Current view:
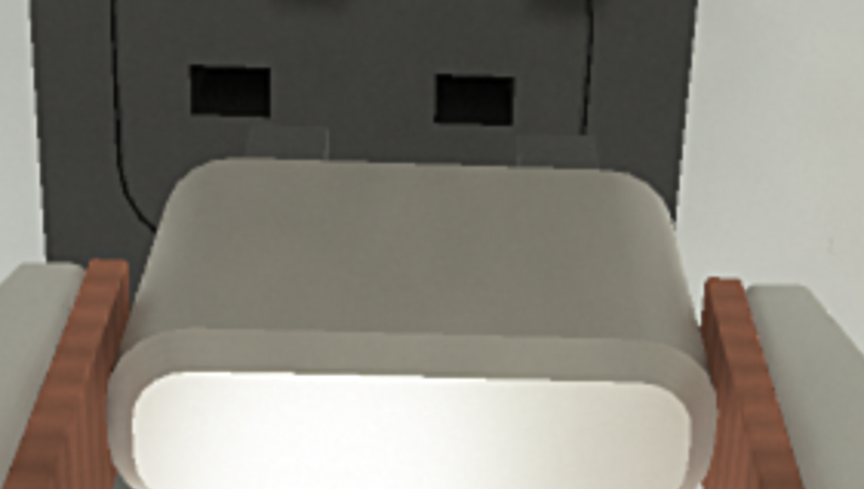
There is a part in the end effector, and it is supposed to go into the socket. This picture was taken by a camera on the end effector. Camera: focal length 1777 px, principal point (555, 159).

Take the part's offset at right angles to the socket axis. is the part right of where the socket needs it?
yes
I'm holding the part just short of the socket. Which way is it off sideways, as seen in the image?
Right.
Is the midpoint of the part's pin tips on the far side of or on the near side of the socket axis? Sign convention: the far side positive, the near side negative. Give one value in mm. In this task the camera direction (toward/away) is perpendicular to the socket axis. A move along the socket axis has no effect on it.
-1.5
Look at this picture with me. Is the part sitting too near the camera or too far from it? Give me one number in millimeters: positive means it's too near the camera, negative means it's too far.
+1.5 mm
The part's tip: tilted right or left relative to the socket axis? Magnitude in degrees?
0.0 degrees
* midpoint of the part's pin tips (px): (423, 149)
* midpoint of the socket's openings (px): (353, 96)
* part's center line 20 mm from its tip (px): (420, 261)
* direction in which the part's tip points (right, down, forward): [-0.06, -0.41, 0.91]
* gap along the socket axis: 13.8 mm
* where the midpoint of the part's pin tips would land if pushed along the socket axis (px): (425, 86)
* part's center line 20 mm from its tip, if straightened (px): (419, 262)
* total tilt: 0.3 degrees
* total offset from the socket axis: 6.6 mm
